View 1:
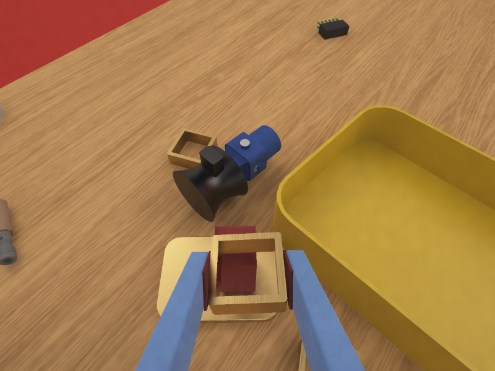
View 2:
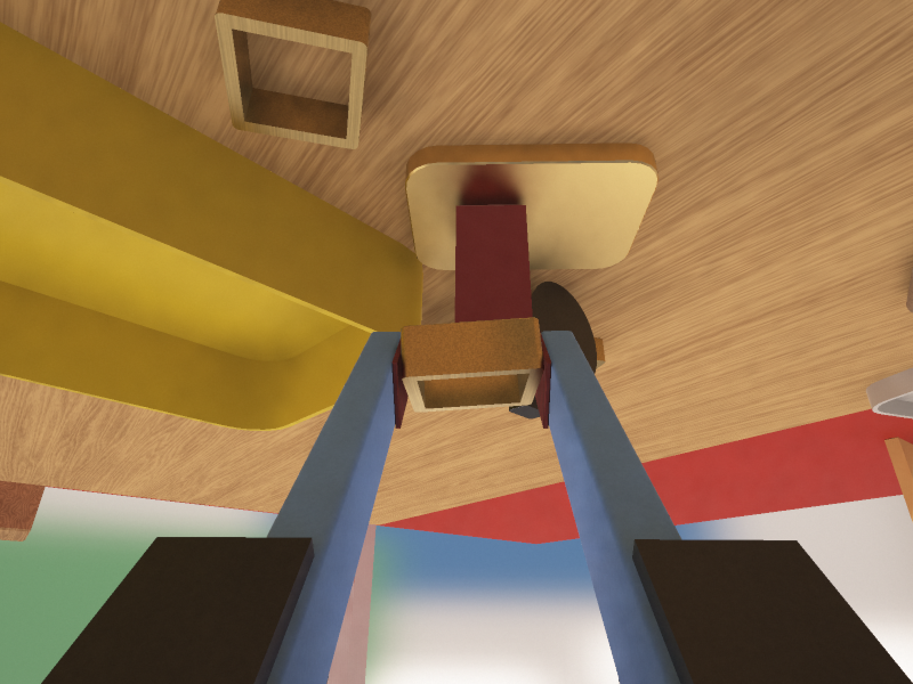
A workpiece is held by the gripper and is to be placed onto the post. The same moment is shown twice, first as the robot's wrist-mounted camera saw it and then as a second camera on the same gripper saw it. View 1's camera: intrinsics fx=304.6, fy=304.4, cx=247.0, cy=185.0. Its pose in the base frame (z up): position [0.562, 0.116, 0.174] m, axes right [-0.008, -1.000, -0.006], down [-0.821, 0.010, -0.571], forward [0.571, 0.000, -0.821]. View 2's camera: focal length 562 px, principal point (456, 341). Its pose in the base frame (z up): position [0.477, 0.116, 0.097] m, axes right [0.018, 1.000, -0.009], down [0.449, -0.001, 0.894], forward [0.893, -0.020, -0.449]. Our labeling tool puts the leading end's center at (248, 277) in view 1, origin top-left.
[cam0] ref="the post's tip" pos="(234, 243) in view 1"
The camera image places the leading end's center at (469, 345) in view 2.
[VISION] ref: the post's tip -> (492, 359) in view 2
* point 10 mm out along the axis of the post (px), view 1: (234, 234)
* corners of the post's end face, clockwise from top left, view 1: (218, 227), (251, 227), (252, 259), (216, 260)
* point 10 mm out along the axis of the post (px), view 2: (493, 390)
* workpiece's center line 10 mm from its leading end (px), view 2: (472, 382)
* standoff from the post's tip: 5 mm
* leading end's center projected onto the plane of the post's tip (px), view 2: (469, 327)
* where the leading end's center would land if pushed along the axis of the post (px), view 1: (248, 281)
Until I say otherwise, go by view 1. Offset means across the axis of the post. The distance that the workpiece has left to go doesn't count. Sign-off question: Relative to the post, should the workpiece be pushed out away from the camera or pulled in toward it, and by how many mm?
Out away from the camera, 20 mm
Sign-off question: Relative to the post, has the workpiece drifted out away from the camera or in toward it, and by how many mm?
In toward the camera, 20 mm
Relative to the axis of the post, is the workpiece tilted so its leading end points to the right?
yes
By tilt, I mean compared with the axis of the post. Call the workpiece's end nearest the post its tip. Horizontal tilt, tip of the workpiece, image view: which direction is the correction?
Left
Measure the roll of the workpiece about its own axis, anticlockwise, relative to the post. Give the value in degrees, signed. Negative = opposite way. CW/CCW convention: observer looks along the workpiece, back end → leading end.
0
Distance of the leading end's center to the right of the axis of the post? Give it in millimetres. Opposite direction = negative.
6
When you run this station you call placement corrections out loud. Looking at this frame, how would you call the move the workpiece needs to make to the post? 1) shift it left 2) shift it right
1
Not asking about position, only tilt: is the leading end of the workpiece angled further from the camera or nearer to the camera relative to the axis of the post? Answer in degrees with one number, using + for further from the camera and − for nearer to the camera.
-6
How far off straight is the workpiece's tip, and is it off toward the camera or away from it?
6°, toward the camera
